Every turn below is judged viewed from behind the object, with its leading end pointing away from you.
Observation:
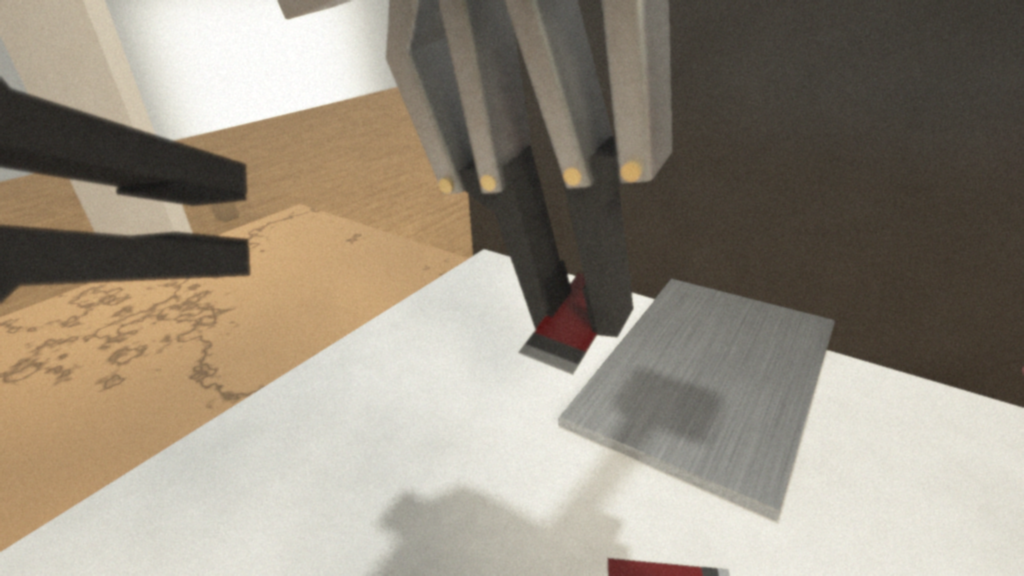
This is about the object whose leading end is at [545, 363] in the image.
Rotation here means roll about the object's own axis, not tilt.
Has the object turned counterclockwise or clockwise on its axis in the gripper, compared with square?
Counterclockwise
